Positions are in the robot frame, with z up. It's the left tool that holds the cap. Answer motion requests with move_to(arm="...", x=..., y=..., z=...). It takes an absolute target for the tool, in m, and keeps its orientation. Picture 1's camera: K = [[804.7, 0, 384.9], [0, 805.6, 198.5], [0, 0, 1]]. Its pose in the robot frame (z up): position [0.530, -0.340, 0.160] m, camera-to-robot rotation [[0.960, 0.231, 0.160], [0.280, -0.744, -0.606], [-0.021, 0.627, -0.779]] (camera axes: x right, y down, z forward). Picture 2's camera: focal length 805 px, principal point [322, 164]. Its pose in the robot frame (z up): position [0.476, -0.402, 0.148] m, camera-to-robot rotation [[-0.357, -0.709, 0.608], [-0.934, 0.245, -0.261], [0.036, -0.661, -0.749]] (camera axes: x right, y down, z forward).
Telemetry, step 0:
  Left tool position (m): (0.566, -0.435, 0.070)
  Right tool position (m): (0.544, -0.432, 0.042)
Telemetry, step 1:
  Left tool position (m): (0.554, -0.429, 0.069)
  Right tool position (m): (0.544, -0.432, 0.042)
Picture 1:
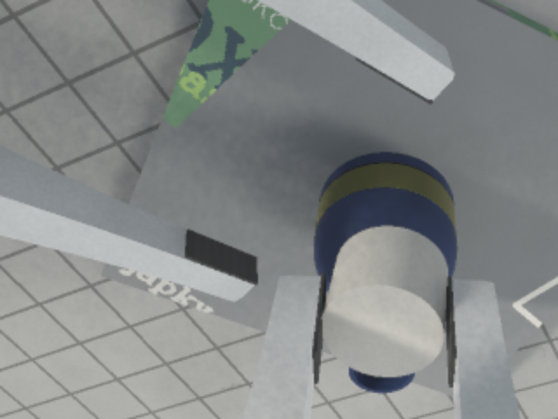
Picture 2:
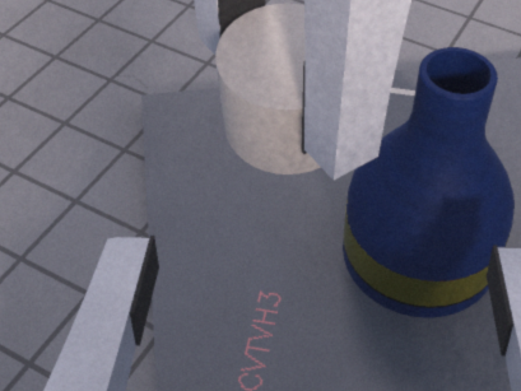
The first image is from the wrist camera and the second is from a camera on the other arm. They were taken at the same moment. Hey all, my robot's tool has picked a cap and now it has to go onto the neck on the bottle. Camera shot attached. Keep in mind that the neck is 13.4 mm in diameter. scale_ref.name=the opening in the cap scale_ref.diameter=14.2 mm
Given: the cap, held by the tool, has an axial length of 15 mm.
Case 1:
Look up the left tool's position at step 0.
(0.566, -0.435, 0.070)
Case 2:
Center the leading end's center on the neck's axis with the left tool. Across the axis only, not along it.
move_to(arm="left", x=0.562, y=-0.462, z=0.069)
